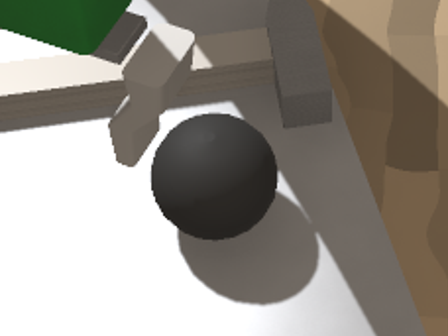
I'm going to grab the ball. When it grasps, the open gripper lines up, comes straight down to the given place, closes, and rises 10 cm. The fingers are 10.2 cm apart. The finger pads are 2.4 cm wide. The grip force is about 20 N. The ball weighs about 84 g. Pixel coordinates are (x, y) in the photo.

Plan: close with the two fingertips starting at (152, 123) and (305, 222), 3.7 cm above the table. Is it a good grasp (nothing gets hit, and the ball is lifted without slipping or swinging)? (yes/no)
yes
